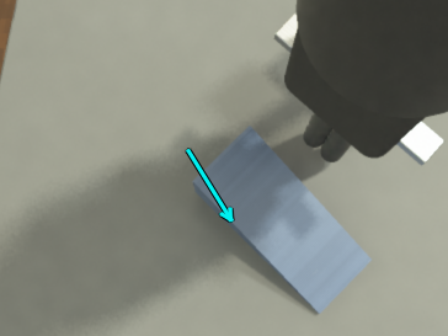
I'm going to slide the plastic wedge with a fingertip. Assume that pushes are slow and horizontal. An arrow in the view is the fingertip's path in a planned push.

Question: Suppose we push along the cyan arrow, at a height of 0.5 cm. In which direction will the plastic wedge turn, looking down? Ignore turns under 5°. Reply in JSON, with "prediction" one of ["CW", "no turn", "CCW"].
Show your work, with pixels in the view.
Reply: The push goes from (188, 150) to (231, 219).
In the view, it goes mostly down.
The center of mass is at (266, 206).
The push's line passes left of the center of mass.
Pushing down, left of the center of mass, turns it counterclockwise.
Answer: {"prediction": "CCW"}
